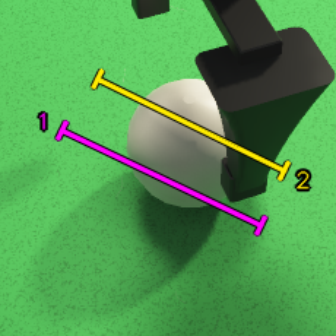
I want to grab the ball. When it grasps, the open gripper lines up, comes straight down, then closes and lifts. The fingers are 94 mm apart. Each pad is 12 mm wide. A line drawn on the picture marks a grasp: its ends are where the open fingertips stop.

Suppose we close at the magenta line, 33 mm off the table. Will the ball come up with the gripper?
No.
